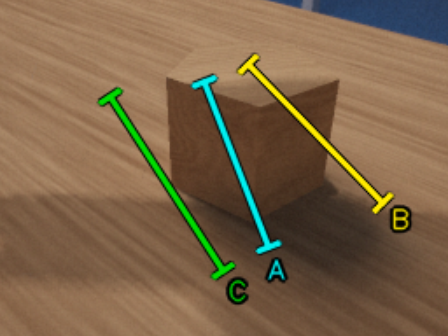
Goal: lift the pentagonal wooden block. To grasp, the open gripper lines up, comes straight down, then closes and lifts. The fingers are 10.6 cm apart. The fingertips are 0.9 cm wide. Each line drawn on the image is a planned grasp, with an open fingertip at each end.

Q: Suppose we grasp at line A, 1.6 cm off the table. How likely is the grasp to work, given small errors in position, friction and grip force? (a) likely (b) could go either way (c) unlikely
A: a
